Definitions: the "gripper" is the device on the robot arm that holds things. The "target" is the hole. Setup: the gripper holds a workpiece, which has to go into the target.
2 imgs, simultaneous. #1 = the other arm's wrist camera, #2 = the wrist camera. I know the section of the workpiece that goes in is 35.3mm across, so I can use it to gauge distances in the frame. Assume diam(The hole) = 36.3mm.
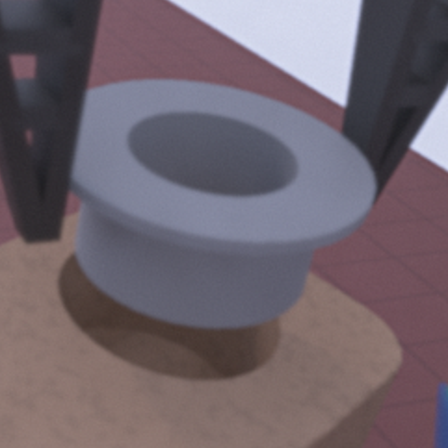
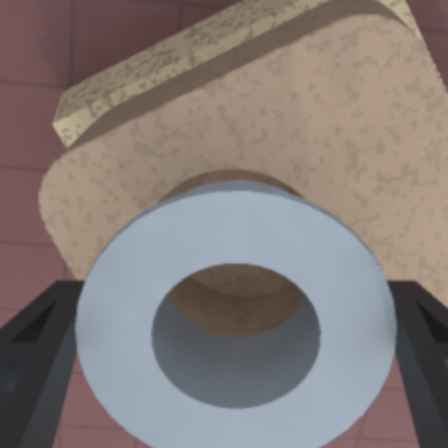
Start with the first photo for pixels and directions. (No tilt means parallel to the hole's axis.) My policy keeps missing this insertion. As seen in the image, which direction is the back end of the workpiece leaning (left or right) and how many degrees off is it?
Left, 6 degrees

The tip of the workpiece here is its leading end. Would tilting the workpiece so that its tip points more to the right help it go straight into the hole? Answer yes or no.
no
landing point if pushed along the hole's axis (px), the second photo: (241, 247)
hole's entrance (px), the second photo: (235, 260)
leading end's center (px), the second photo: (236, 274)

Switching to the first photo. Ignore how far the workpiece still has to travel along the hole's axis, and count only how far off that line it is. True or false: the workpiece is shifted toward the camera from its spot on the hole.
True
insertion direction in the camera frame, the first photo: [-0.27, 0.85, 0.46]
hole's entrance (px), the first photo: (170, 302)
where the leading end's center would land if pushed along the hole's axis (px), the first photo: (171, 314)
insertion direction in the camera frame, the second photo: [0.08, -0.25, 0.97]
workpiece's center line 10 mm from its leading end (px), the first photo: (202, 200)
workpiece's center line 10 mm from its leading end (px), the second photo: (236, 307)
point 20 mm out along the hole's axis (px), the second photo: (224, 315)
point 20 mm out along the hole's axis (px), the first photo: (205, 198)
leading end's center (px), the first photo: (191, 257)

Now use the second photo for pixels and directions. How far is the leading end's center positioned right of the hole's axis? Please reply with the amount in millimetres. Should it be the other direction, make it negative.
0.6

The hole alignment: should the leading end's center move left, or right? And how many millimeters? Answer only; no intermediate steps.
0.6 mm left
